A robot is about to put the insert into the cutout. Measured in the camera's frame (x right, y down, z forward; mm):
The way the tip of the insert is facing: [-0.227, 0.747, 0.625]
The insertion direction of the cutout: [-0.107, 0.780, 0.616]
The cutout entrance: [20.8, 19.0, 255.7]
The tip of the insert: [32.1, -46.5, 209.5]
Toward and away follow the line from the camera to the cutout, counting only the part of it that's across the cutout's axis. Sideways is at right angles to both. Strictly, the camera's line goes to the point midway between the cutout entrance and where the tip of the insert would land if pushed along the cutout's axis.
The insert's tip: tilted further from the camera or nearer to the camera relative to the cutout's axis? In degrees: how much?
further, 0.1°

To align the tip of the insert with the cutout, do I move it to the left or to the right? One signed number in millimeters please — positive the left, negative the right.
1.7

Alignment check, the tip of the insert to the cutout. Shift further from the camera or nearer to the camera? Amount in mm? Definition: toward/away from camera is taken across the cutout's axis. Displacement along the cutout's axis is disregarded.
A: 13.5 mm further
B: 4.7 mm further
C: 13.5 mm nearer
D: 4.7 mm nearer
D

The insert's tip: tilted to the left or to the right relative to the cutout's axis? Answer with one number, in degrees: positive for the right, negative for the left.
-7.2
